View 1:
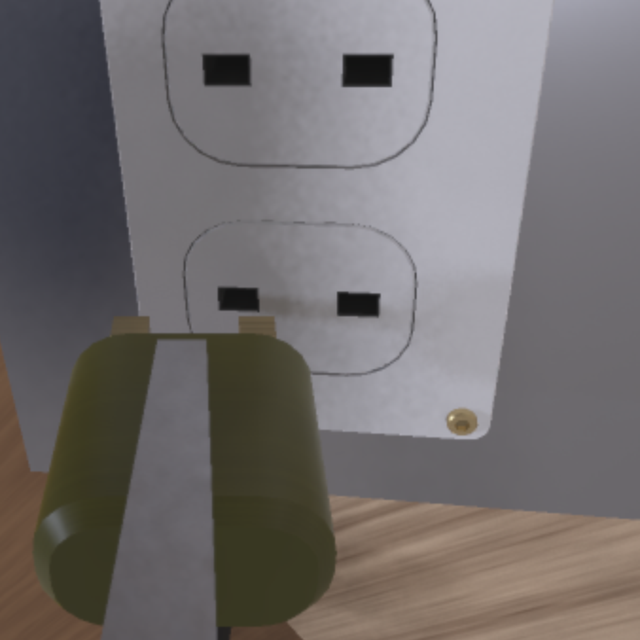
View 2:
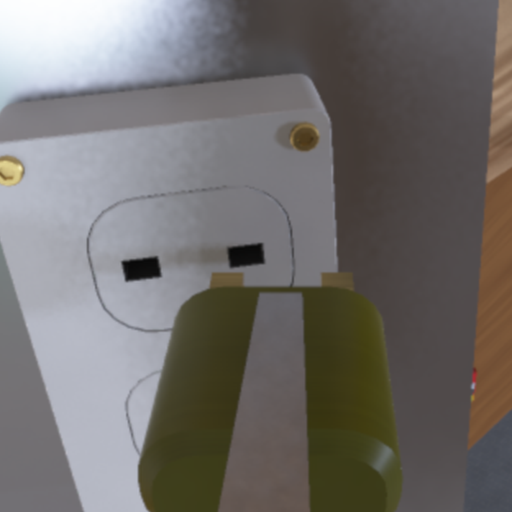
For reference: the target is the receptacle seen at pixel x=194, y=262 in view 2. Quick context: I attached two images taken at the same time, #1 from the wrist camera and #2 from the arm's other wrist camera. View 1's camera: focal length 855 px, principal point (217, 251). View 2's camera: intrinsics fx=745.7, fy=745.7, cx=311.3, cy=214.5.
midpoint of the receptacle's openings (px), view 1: (297, 301)
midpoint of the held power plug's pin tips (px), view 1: (194, 324)
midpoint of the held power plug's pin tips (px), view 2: (282, 278)
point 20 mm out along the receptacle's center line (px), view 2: (196, 319)
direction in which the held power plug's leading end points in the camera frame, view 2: [0.00, -0.51, 0.86]
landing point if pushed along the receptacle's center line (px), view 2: (277, 254)
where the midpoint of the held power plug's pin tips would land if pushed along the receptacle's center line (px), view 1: (203, 294)
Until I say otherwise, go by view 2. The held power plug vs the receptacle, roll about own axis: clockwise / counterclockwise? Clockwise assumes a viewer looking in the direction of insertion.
clockwise
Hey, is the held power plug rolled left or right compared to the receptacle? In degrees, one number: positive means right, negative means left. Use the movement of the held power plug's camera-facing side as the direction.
3
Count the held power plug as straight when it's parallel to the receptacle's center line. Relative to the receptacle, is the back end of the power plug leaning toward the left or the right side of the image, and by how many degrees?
Toward the left side, 9 degrees
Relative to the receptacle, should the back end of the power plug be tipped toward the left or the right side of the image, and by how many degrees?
Toward the right side, 9 degrees
